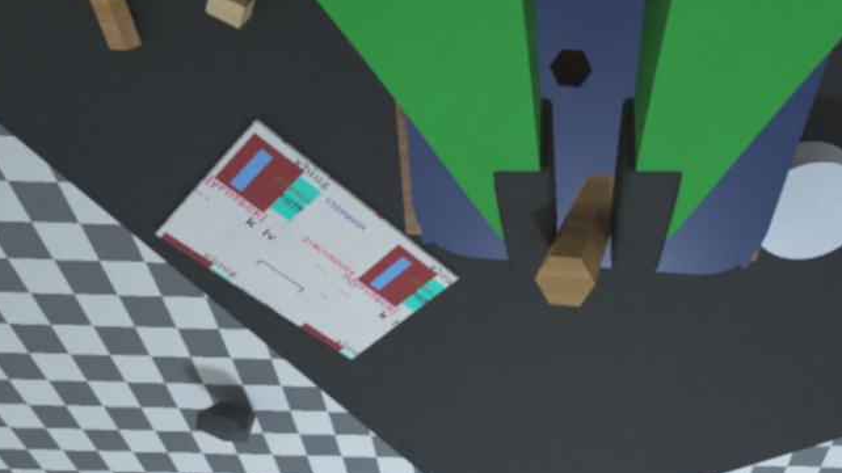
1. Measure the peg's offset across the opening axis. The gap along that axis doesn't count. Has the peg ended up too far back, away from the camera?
Yes
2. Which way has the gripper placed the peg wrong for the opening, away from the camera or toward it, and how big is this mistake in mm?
Away from the camera, 16.5 mm.
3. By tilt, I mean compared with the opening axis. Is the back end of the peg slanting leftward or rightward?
It slants leftward.
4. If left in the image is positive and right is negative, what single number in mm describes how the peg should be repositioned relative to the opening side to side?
+6.9 mm
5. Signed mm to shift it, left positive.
6.9 mm
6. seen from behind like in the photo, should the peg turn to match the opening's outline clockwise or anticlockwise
clockwise
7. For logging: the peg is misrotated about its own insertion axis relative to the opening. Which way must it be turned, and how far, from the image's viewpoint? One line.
clockwise 5.4 degrees
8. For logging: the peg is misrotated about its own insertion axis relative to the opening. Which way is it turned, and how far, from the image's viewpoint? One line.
counterclockwise 5.4 degrees
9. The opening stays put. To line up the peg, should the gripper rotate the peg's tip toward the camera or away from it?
Rotate the tip 14.9° toward the camera.
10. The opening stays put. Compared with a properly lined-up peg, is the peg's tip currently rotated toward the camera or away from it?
The tip is rotated 14.9° away from the camera.
